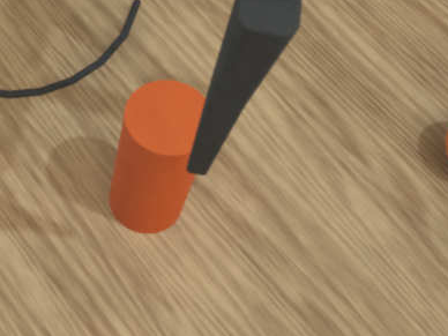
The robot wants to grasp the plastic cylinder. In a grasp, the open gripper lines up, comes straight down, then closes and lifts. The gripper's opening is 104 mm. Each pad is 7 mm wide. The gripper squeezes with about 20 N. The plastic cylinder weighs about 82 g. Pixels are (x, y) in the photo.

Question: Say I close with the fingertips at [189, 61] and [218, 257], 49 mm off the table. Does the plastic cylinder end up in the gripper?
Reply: No
